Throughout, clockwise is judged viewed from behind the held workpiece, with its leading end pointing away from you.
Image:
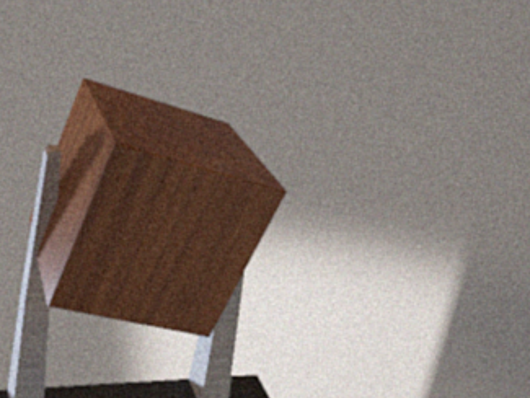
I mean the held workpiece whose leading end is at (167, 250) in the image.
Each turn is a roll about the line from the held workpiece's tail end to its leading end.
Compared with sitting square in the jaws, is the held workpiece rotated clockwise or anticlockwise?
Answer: anticlockwise
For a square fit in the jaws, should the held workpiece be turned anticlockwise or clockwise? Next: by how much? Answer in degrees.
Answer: 16° clockwise
